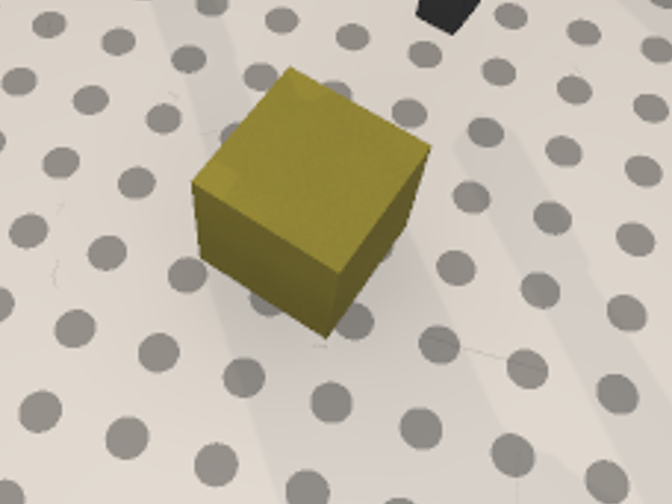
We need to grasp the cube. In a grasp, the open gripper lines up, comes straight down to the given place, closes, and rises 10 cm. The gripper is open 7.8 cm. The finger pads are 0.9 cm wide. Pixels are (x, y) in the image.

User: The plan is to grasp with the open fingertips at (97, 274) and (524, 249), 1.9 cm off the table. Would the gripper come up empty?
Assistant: Yes
